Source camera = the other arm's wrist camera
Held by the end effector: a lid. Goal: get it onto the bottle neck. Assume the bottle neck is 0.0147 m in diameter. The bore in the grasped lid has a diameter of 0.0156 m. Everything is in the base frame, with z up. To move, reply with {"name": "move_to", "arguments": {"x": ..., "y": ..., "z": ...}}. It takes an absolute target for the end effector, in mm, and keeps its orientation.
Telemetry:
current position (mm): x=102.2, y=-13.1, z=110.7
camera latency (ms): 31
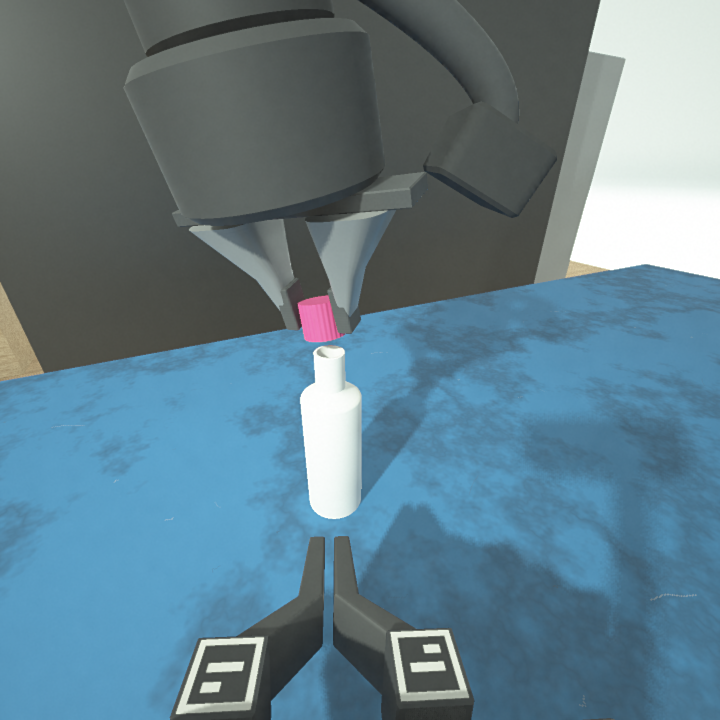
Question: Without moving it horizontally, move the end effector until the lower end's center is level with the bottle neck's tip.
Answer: {"name": "move_to", "arguments": {"x": 102.2, "y": -13.1, "z": 102.8}}

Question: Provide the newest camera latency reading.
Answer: 31 ms

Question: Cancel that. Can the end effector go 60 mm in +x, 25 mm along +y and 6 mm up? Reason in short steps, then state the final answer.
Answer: Now at x=102.2, y=-13.1, z=110.7
Move by x=60.0, y=25.0, z=6.0
x: 102.2 + 60.0 = 162.2
y: -13.1 + 25.0 = 11.9
z: 110.7 + 6.0 = 116.7
=> {"name": "move_to", "arguments": {"x": 162.2, "y": 11.9, "z": 116.7}}
